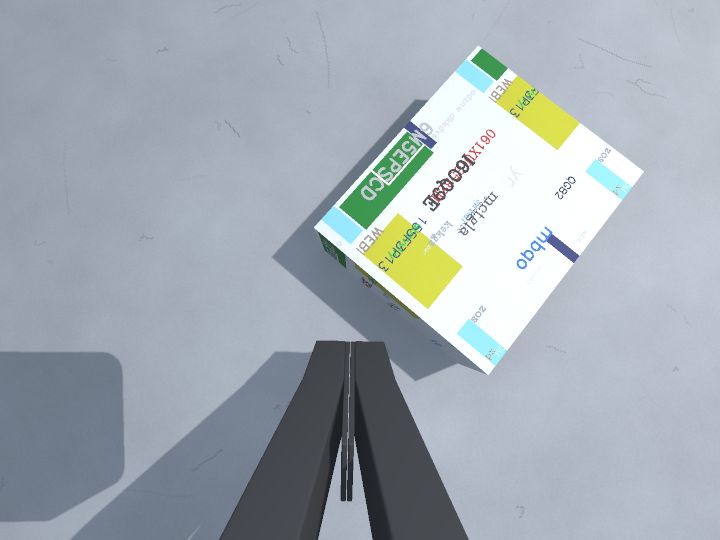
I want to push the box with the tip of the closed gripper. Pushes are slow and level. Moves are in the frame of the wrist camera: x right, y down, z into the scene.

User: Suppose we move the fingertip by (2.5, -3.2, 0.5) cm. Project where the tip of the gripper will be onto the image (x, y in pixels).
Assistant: (420, 272)

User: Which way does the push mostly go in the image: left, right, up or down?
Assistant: up

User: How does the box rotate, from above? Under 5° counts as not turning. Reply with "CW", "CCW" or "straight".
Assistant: straight
